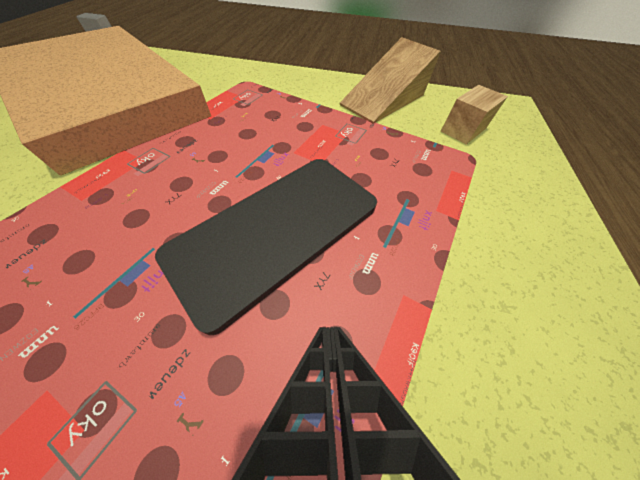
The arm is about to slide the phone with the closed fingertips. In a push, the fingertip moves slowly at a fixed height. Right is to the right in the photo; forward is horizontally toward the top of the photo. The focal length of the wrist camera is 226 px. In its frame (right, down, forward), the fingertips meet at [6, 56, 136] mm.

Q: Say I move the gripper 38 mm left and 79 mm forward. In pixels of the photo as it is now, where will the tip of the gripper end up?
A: [279, 225]

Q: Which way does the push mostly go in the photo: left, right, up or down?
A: up

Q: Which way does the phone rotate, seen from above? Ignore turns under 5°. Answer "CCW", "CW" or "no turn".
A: no turn

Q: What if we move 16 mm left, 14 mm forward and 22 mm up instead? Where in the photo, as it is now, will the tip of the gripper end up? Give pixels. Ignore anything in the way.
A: [301, 298]
